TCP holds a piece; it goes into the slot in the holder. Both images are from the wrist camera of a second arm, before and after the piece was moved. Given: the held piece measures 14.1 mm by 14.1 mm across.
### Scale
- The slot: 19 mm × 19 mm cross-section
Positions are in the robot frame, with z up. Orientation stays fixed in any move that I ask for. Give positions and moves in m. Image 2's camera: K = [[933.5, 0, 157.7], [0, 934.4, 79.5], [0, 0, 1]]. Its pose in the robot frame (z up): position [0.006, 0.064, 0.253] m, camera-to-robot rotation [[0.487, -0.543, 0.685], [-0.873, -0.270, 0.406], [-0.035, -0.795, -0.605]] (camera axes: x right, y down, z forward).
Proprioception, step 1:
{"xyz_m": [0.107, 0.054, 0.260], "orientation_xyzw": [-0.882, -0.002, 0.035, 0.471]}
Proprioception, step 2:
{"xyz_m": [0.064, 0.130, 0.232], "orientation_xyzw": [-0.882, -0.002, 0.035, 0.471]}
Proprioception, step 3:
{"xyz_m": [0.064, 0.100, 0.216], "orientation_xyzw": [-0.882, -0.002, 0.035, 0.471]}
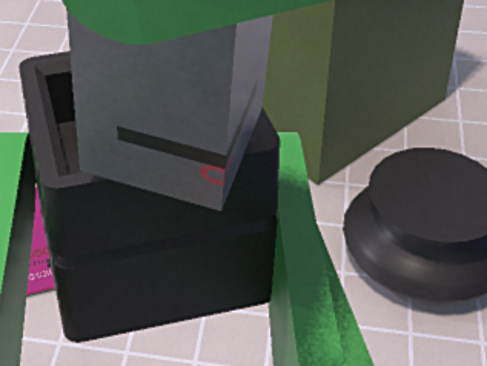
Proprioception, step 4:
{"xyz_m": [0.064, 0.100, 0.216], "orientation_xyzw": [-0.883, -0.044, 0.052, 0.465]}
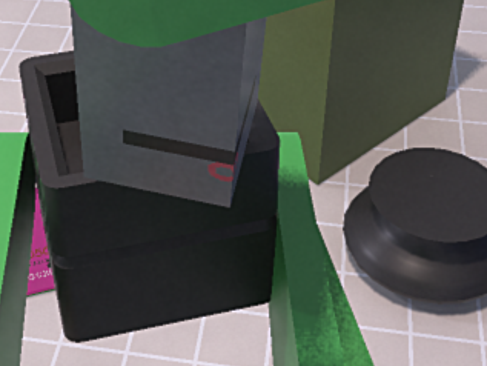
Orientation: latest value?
[-0.883, -0.044, 0.052, 0.465]

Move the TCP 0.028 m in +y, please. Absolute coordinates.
[0.064, 0.128, 0.216]

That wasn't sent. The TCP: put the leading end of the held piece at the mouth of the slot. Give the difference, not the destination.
[0.007, 0.008, -0.002]
